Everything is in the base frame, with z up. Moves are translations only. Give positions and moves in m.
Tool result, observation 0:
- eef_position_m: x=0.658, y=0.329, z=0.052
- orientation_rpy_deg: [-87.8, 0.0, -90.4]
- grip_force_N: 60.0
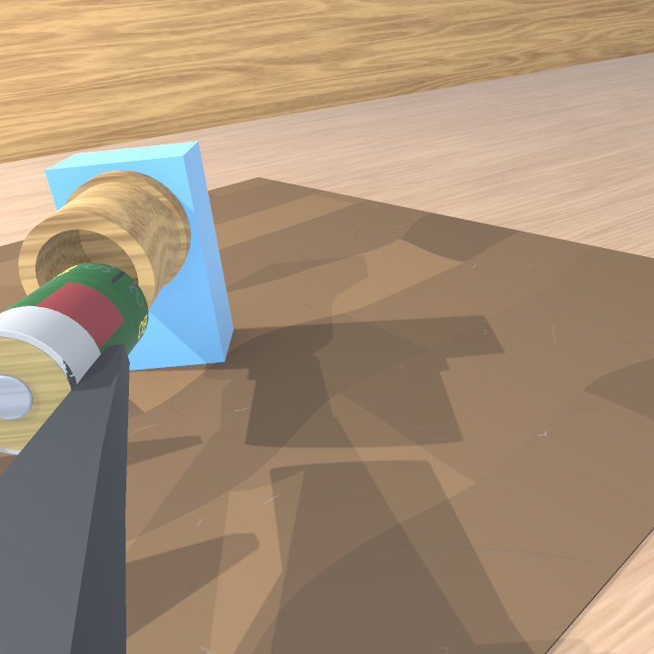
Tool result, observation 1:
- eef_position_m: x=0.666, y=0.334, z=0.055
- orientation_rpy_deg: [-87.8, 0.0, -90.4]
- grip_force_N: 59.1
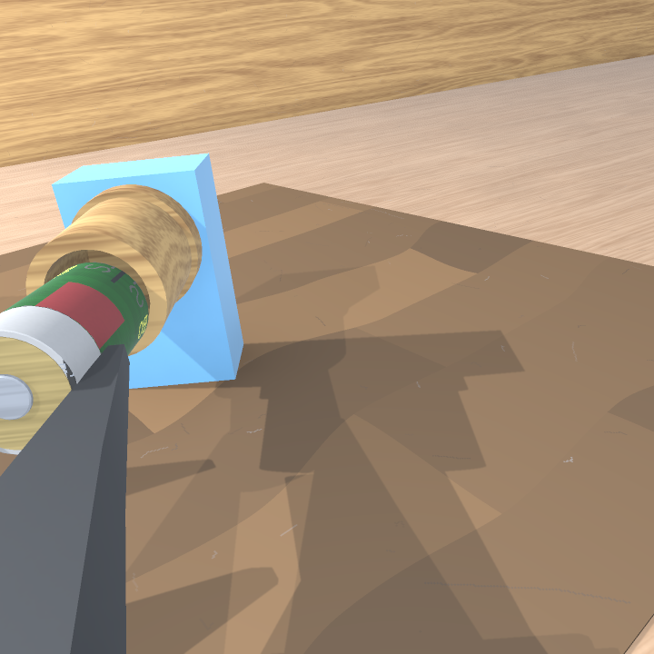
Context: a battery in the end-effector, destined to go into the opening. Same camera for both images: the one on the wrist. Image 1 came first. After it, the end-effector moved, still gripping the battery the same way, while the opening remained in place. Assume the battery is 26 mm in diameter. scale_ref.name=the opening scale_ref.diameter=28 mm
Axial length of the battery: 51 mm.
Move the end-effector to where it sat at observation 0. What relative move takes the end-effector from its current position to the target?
x=-0.008, y=-0.005, z=-0.003
